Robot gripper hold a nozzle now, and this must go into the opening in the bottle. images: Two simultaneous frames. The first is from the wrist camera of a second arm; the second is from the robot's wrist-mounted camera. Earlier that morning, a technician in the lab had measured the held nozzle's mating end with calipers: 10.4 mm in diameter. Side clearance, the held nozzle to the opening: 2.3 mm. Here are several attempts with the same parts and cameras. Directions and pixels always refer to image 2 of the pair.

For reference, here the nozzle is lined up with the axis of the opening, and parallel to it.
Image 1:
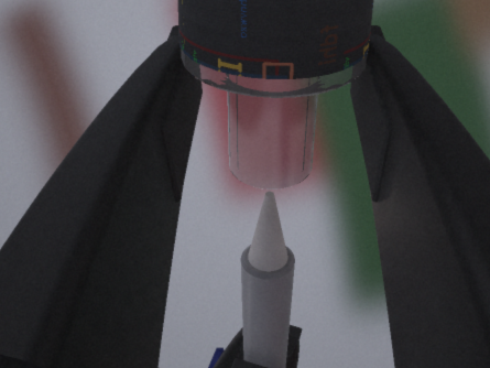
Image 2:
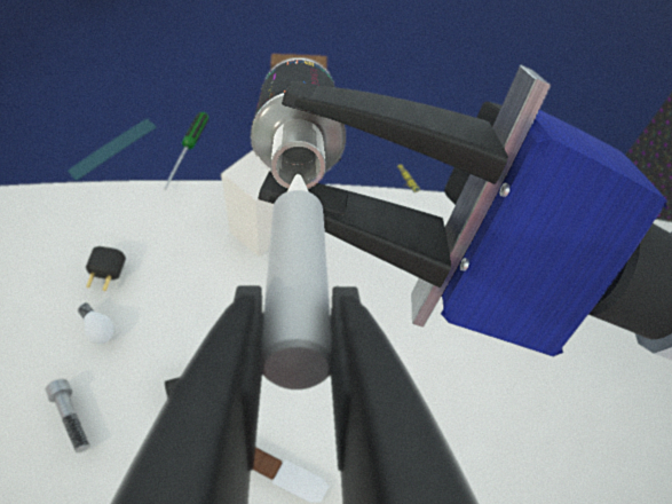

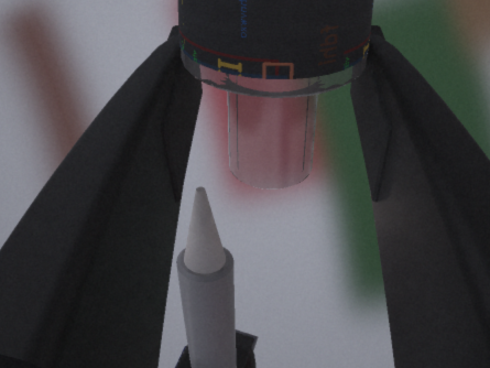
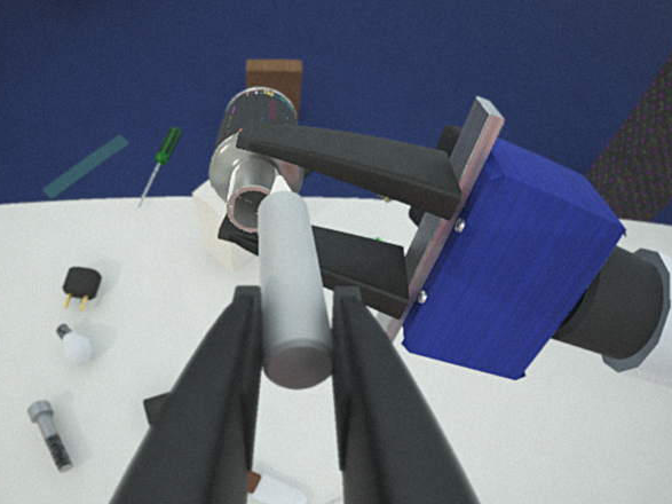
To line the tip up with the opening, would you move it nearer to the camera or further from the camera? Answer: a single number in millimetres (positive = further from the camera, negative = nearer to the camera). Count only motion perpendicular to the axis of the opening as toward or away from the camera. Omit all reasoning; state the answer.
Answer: 13.9
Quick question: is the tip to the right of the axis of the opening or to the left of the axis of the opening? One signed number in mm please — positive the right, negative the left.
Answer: 8.3
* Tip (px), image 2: (279, 178)
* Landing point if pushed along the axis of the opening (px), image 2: (279, 173)
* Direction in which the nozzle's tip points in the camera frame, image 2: [-0.08, -0.64, 0.76]

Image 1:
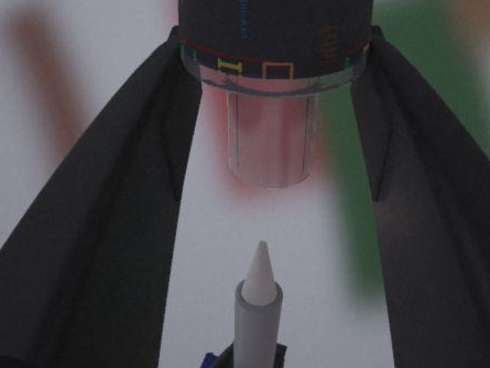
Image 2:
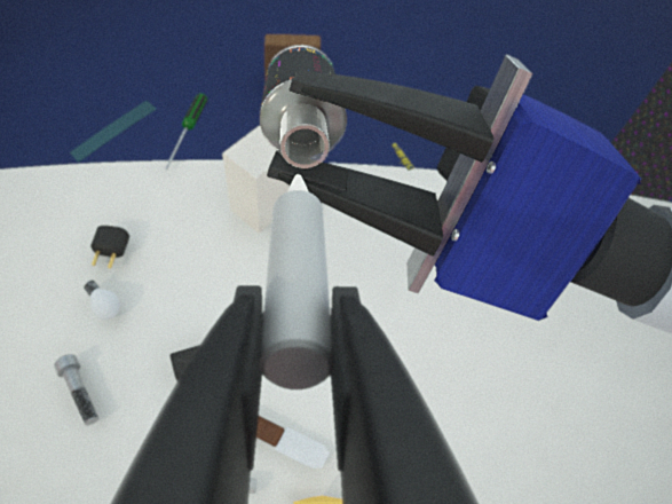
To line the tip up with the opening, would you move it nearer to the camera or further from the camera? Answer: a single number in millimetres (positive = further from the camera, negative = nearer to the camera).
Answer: 2.3
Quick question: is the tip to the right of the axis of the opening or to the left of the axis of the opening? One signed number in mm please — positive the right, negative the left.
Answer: -2.8
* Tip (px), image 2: (298, 177)
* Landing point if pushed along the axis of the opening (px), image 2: (297, 141)
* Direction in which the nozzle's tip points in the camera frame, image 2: [0.00, -0.65, 0.76]

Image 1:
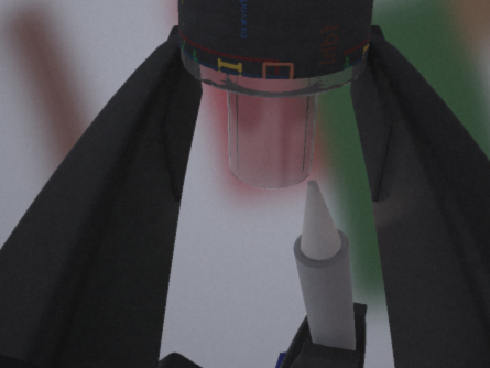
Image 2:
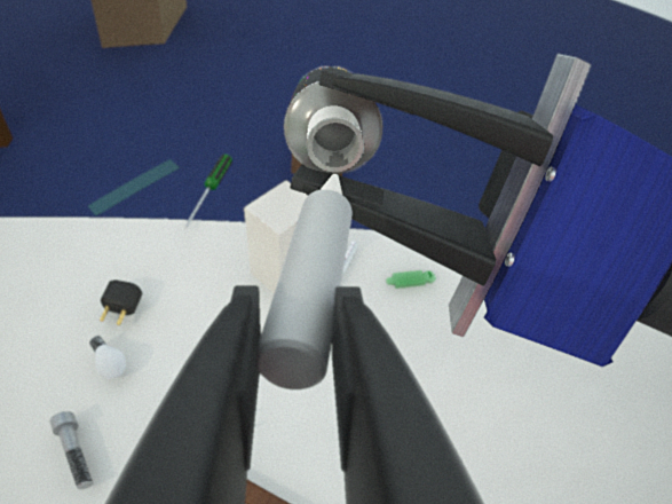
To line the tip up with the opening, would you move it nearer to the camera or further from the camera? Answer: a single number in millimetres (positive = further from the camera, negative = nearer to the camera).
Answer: -9.7
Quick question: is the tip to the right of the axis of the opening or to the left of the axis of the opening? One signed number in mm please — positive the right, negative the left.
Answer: -1.1
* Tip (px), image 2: (335, 176)
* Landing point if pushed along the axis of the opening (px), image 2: (334, 174)
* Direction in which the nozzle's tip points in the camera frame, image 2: [0.16, -0.65, 0.74]
